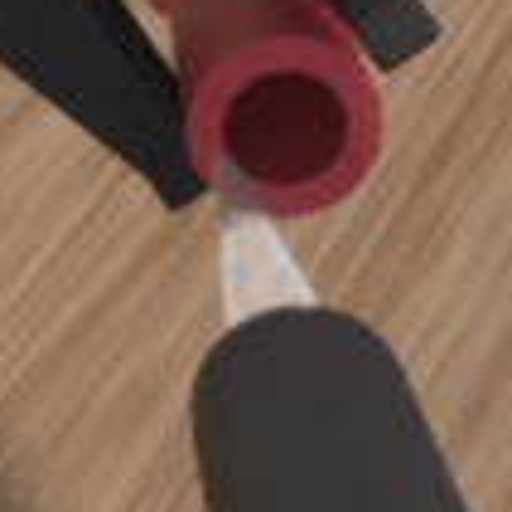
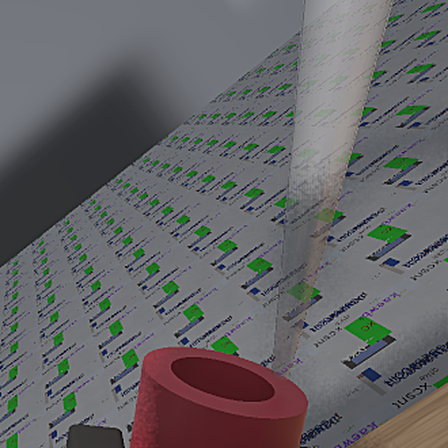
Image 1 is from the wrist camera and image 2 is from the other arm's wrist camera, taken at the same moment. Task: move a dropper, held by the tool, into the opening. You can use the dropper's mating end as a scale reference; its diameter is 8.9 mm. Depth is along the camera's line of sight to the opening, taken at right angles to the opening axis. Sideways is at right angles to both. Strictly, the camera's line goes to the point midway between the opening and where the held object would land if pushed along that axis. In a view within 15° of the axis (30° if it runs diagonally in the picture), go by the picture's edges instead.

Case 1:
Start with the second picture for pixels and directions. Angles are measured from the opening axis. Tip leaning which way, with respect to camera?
Away from the camera.
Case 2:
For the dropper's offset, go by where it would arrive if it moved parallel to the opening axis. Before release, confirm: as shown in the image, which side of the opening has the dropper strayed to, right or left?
Right
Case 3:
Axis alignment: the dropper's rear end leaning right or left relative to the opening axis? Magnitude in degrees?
1° left
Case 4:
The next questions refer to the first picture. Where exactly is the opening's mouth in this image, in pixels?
(284, 128)
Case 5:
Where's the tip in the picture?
(224, 162)
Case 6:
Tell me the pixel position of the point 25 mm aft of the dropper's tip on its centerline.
(254, 259)
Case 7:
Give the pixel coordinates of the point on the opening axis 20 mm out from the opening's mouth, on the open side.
(312, 222)
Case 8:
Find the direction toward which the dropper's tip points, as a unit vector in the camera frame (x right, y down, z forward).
[0.07, -0.24, 0.97]
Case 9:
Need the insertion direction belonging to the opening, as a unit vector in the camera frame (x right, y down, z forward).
[0.07, -0.34, 0.94]
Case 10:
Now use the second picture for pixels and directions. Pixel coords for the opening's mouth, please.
(221, 377)
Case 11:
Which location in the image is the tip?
(280, 375)
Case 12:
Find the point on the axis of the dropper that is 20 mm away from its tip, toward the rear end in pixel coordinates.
(310, 204)
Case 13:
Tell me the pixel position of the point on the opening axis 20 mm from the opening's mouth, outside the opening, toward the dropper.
(251, 209)
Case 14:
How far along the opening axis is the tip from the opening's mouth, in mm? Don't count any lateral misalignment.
1.5 mm
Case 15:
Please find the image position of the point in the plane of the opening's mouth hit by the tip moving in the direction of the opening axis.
(277, 387)
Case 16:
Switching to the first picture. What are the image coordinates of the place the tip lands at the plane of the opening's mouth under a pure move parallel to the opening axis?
(222, 156)
